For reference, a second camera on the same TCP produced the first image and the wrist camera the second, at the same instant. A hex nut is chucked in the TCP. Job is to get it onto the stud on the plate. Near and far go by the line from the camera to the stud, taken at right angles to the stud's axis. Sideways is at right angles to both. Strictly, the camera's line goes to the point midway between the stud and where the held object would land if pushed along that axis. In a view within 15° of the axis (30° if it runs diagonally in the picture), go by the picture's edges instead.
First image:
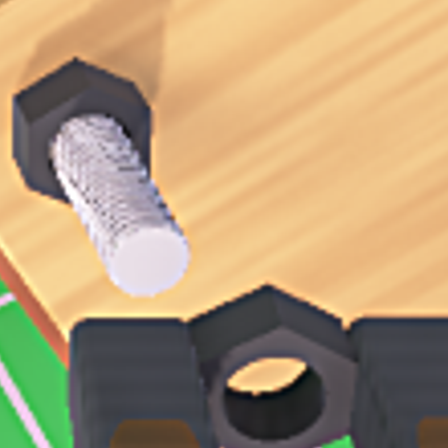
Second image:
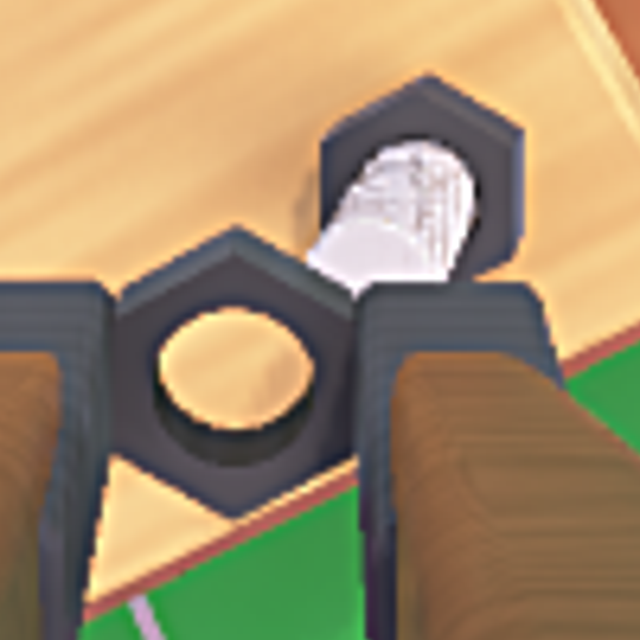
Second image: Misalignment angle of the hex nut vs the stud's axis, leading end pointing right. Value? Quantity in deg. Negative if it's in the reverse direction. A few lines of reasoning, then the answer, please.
Leading end at (236, 352)
10 mm back along its center line: (231, 427)
If it were straight, that would be at (185, 426)
The difference has a component of 44.6 px right
At about 25.89 px/mm, that's 44.6 / 25.89 = 1.7 mm
Its tail end leans asin(1.7 / 10) = 10° that way, so its leading end points left
So: -10

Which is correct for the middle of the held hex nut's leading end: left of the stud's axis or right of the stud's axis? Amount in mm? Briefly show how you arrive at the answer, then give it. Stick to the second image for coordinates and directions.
Leading end at (236, 352), stud at (368, 283)
Gap along the axis ≈ 11.5 mm
Pushed straight on, it lands at (285, 280)
Its miss has a component of 83.3 px left
Scale that way ≈ 22.26 px/mm
Offset = 83.3 / 22.26 = 3.7 mm
So: left, 3.7 mm
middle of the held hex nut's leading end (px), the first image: (260, 351)
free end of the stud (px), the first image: (150, 262)
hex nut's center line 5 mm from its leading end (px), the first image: (273, 399)
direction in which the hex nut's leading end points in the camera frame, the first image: [0.05, -0.49, 0.87]
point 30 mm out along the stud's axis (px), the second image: (240, 503)
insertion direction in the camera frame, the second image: [0.20, -0.19, 0.96]
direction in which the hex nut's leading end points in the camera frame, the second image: [0.03, -0.19, 0.98]
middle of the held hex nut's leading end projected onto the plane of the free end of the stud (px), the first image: (203, 255)

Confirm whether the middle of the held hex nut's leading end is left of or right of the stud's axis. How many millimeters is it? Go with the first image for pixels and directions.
right, 3.4 mm
